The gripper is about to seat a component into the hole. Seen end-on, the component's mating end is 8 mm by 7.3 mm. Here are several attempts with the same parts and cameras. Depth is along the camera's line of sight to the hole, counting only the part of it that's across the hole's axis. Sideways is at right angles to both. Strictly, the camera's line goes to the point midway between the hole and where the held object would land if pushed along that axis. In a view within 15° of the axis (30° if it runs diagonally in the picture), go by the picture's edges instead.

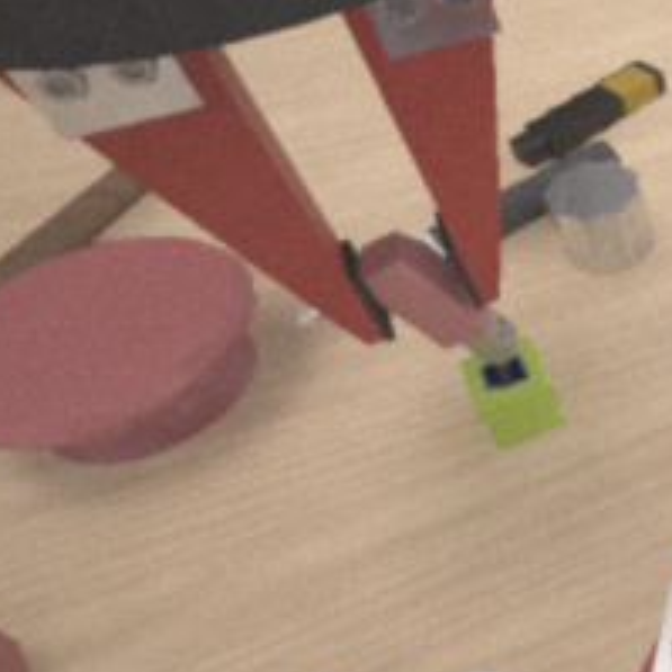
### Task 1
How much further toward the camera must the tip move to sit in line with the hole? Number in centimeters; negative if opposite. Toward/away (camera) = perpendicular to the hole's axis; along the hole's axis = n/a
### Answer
0.07
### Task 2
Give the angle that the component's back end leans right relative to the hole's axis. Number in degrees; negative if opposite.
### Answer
-18.9

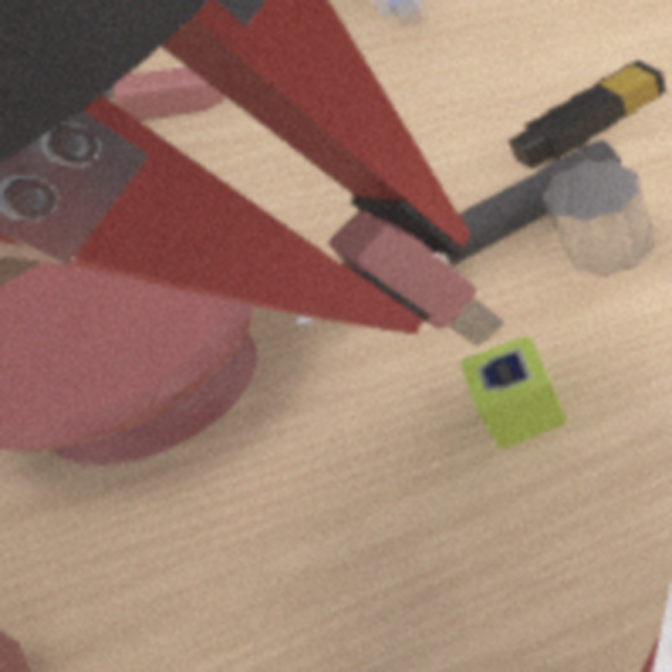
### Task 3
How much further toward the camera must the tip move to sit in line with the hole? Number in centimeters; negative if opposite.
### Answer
0.18
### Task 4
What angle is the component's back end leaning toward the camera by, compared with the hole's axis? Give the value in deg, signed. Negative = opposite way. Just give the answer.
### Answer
2.9
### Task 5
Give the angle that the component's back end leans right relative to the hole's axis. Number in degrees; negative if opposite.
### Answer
-18.0

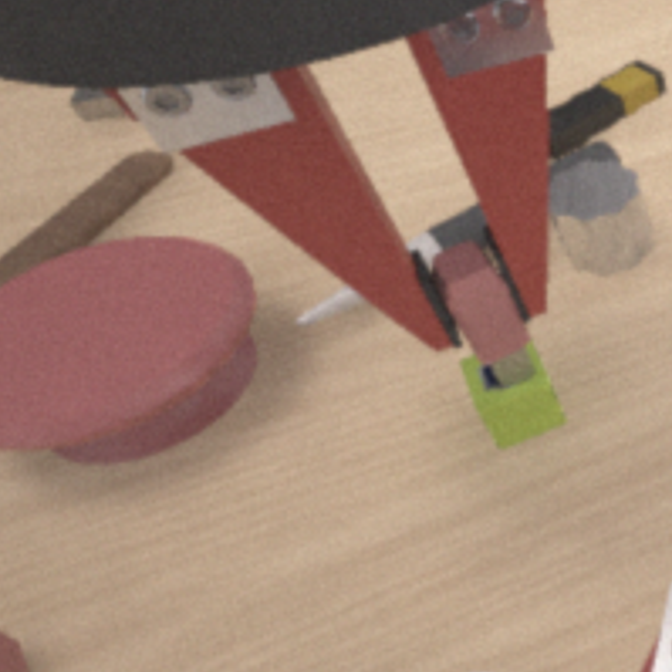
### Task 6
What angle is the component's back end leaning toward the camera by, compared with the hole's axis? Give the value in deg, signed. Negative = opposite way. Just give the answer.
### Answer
4.4
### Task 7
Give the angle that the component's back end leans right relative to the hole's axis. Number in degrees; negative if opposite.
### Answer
0.0
